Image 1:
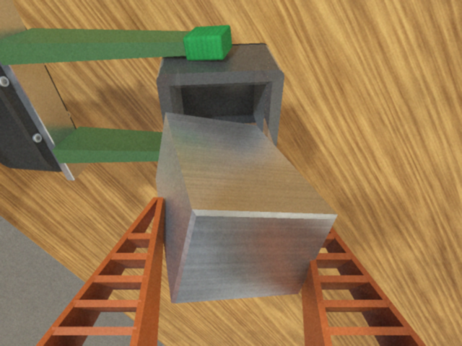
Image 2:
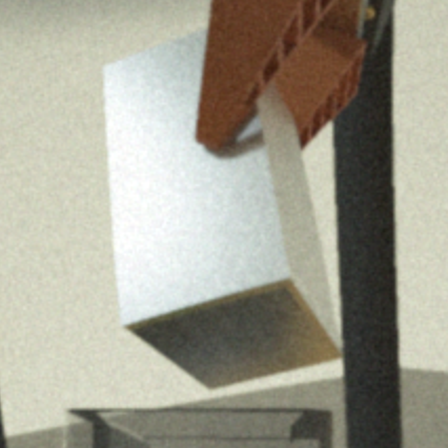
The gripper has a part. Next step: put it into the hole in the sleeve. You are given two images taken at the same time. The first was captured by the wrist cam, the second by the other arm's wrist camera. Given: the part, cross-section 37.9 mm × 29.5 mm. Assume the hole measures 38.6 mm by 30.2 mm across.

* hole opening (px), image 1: [222, 120]
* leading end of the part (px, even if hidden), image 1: [205, 151]
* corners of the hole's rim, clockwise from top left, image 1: [174, 90], [267, 86], [262, 145], [182, 149]
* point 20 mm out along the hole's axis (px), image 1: [225, 145]
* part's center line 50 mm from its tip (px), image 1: [240, 227]
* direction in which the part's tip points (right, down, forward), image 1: [-0.27, -0.50, 0.82]
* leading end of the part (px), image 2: [242, 345]
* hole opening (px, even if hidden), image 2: [210, 426]
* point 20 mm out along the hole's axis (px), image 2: [212, 324]
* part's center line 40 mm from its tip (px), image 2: [217, 171]
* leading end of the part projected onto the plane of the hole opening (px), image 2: [241, 421]
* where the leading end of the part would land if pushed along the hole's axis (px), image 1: [204, 133]

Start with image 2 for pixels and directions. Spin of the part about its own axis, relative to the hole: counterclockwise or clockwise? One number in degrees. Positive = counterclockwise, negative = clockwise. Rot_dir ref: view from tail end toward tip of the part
-16

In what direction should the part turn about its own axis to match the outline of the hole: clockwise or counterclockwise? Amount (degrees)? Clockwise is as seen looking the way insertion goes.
counterclockwise, 16 deg

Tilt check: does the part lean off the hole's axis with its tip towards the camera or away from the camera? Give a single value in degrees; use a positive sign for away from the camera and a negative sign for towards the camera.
-11

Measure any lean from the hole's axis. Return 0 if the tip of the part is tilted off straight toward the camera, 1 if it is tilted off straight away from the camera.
0

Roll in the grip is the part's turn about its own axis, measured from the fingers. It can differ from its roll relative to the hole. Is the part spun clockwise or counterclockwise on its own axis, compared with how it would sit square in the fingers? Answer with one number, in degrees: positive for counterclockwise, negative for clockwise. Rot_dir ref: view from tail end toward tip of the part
-14

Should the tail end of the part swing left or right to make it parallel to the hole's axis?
right

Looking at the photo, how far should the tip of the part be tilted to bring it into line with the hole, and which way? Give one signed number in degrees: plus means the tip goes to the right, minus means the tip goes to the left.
-8°

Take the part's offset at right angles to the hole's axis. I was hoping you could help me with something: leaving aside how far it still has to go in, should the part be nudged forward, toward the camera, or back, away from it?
back

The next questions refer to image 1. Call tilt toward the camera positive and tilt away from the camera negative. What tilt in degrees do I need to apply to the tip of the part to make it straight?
+8°
